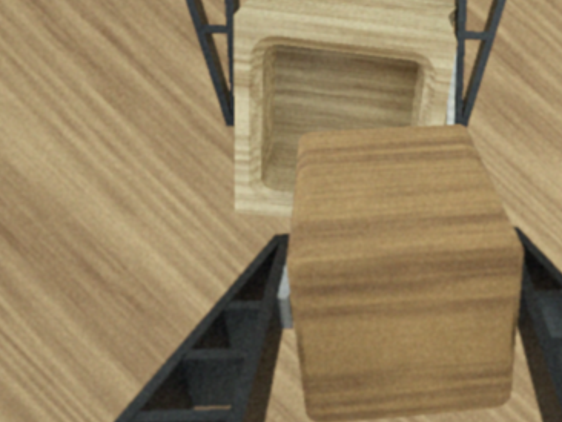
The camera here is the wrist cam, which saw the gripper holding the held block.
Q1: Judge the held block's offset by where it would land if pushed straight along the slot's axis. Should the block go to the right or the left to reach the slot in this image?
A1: The left
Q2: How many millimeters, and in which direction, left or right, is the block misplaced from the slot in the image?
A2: 9.3 mm, right
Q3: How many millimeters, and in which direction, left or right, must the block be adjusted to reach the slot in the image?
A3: 9.3 mm, left
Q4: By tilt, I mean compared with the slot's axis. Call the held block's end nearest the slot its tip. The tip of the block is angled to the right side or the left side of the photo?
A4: It is angled to the left side.
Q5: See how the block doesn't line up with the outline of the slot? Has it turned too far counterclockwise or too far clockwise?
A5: counterclockwise
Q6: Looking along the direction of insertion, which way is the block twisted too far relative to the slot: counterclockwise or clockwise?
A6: counterclockwise
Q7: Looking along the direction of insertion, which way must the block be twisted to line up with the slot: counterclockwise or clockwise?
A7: clockwise
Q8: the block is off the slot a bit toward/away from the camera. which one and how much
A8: away, 6.7 mm
